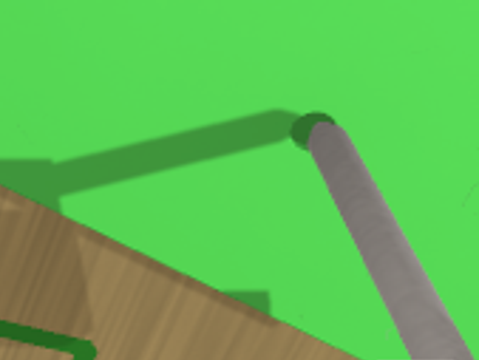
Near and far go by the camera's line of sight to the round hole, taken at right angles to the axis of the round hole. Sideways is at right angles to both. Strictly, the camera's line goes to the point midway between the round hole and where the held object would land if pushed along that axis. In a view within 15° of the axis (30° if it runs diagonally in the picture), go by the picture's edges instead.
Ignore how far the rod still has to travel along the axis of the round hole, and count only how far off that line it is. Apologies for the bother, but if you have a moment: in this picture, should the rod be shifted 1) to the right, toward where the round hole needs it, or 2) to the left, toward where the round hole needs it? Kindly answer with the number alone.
2

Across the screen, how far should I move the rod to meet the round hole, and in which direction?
1 mm to the left

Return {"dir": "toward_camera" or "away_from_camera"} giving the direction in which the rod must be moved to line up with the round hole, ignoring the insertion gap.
{"dir": "away_from_camera"}
